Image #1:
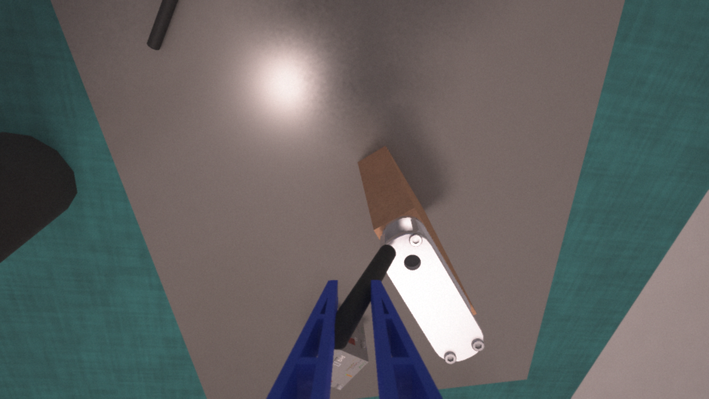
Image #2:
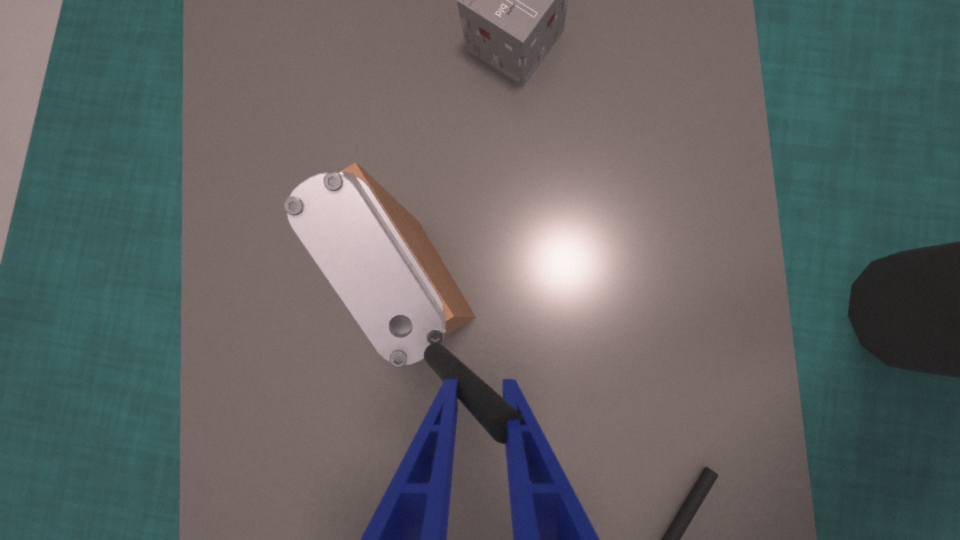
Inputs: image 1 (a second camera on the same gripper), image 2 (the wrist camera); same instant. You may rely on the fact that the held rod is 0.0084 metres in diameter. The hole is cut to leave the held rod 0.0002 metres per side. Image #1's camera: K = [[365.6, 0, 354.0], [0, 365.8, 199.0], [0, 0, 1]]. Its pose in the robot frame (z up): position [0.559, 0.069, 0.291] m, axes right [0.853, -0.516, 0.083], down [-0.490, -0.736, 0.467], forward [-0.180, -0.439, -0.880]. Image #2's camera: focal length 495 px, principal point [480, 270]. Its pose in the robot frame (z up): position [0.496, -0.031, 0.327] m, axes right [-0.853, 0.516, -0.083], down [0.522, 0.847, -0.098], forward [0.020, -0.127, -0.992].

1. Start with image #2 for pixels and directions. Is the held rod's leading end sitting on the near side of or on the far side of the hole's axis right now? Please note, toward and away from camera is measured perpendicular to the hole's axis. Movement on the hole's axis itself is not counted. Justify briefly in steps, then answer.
Image #2: tip at [434, 354], hole at [400, 326]
Image #1: tip at [388, 252], hole at [412, 262]
Let g be the gap along the axis, d the offset away from image #2's camera, and s the offset to the right in image #2
s ≈ 13.6 mm
In image #2 it looks 6.6 mm out along the axis: 0.29 g + 0.95 d - 0.12 s = 6.6
In image #1 it looks -6.8 mm out along the axis: 0.38 g - 0.86 d - 0.33 s = -6.8
Solving: g = 8.0 mm, d = 6.2 mm
Final answer: far side

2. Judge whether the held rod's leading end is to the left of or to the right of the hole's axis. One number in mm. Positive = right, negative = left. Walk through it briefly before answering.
Tip at [434, 354], hole at [400, 326]
Gap along the axis ≈ 8.0 mm
Pushed straight in, it lands at [434, 346]
Its miss has a component of 36.9 px right
Scale that way ≈ 2.7 px/mm
Offset = 36.9 / 2.7 = 13.7 mm
Final answer: +13.7

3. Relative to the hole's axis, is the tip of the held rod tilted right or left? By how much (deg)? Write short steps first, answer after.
Tip at [434, 354]
50 mm back along its center line: [481, 400]
If it were straight, that would be at [433, 418]
The difference has a component of 45.8 px right
At about 3.8 px/mm, that's 45.8 / 3.8 = 12.1 mm
Its back end leans asin(12.1 / 50) = 14° that way, so its tip points left
Final answer: left, 14 degrees

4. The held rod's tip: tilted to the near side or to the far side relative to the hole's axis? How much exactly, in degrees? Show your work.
Tip at [434, 354]
50 mm back along its center line: [481, 400]
If it were straight, that would be at [433, 418]
The difference has a component of 20.3 px to the near side
At about 3.6 px/mm, that's 20.3 / 3.6 = 5.6 mm
Its back end leans asin(5.6 / 50) = 6° that way, so its tip points to the far side
Final answer: far side, 6 degrees
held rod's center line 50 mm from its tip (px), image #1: [353, 308]
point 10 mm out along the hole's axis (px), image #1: [413, 270]
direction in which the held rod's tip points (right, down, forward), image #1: [0.33, -0.28, 0.90]
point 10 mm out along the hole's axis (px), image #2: [398, 334]
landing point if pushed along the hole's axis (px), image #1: [387, 246]

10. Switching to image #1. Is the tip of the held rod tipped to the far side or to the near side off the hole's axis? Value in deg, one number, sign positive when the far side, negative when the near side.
-2
